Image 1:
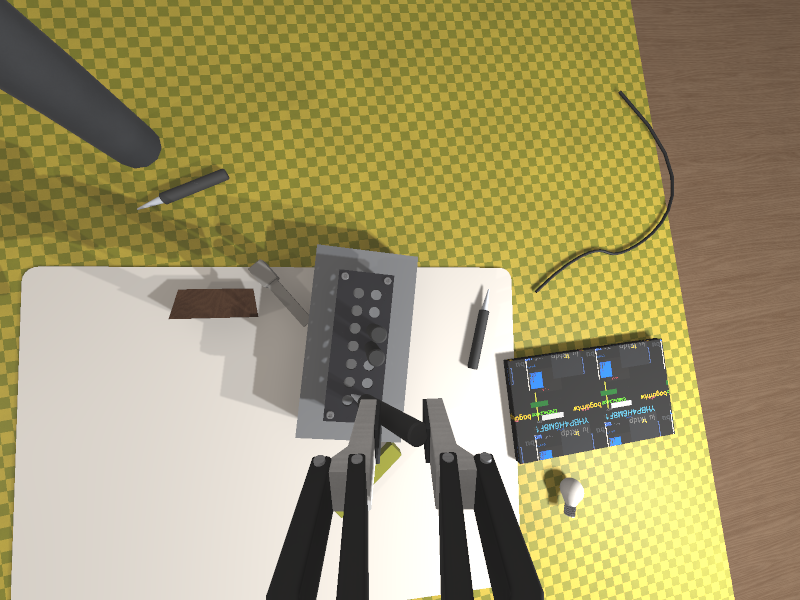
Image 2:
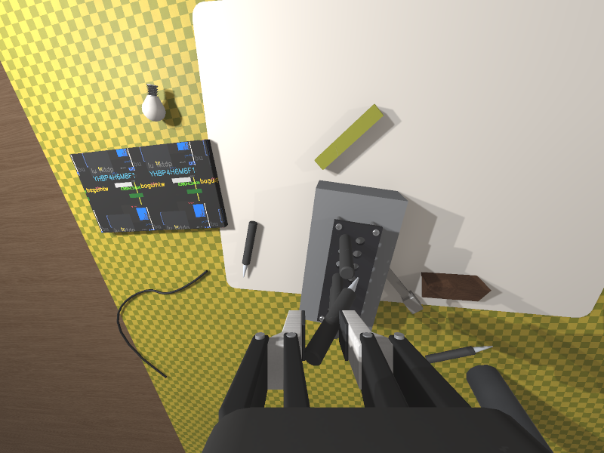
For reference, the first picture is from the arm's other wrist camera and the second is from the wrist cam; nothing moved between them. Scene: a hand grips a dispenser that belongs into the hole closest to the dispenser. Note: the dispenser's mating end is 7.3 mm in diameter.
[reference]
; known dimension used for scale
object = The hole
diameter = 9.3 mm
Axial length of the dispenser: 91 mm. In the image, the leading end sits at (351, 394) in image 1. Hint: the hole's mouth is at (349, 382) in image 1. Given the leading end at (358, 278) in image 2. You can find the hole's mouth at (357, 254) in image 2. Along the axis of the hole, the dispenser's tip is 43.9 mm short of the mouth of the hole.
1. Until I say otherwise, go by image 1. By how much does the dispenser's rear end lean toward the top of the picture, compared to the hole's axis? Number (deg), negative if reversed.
1

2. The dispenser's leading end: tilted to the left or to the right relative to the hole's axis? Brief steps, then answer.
Leading end at (351, 394)
50 mm back along its center line: (381, 412)
If it were straight, that would be at (351, 416)
The difference has a component of 30.9 px to the right
At about 1.79 px/mm, that's 30.9 / 1.79 = 17.3 mm
Its rear end leans asin(17.3 / 50) = 20° that way, so its leading end points to the left
=> left
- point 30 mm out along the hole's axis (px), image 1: (348, 390)
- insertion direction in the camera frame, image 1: [-0.14, 0.05, 0.99]
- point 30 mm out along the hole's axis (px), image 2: (359, 269)
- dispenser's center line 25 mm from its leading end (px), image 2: (348, 294)
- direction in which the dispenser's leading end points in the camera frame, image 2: [0.48, -0.32, 0.82]
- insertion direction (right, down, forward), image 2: [0.14, -0.35, 0.92]
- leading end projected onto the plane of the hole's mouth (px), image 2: (355, 254)
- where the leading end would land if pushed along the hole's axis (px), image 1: (352, 382)

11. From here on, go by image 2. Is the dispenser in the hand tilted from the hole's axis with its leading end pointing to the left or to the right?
right

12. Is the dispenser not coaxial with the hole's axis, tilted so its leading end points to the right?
yes
